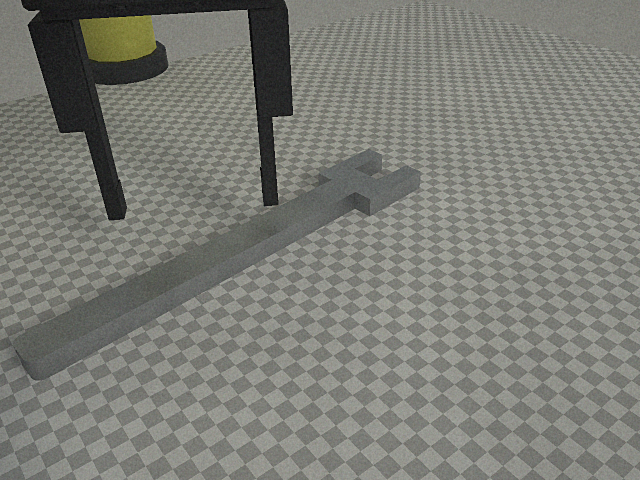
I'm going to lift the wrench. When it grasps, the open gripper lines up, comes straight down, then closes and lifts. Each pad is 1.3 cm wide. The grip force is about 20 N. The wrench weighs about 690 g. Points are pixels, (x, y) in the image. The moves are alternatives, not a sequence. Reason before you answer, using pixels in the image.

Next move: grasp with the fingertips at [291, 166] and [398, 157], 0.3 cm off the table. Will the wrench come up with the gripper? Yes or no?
Way in: clear.
The fingers overlap it by 1.0 cm from their tips.
They meet a corner or a slope.
That's too steep for friction to hold.
Answer: No

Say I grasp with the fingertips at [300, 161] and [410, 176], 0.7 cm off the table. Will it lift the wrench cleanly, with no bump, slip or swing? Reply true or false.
Way in: a finger hits the wrench at [409, 174].
Answer: false

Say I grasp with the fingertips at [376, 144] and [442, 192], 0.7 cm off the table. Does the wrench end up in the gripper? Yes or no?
Way in: clear.
The fingers overlap it by 0.6 cm from their tips.
They only catch its edge, so the first finger pushes it aside.
Answer: No

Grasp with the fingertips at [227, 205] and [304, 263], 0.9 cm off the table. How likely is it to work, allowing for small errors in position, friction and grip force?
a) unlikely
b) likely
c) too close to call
Way in: clear.
The fingers overlap it by 0.4 cm from their tips.
Width at the pads: 2.2 cm
Once gripped, the pads press on it head-on.
Weight: about 690 g
Center of mass: [262, 236], 0.1 cm horizontally from the middle of where it's gripped
The pads can hold that.
Answer: b

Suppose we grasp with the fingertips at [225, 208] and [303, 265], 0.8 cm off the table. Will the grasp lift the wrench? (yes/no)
Way in: clear.
The fingers overlap it by 0.5 cm from their tips.
Width at the pads: 2.2 cm
Once gripped, the pads press on it head-on.
Weight: about 690 g
Center of mass: [262, 236], 0.1 cm horizontally from the middle of where it's gripped
The pads can hold that.
Answer: yes

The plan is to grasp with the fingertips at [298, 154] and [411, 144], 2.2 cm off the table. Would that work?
Way in: clear.
Between the pads: nothing. They close 0.9 cm short of it.
Answer: No.

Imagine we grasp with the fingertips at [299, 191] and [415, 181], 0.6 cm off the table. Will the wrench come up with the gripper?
Way in: a finger hits the wrench at [417, 174].
Answer: No

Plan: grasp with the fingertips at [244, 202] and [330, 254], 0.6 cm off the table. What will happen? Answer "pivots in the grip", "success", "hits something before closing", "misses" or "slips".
Way in: clear.
The fingers overlap it by 0.8 cm from their tips.
Width at the pads: 2.1 cm
Once gripped, the pads press on it head-on.
Weight: about 690 g
Center of mass: [262, 236], 1.7 cm horizontally from the middle of where it's gripped
The pads can hold that.
Answer: success
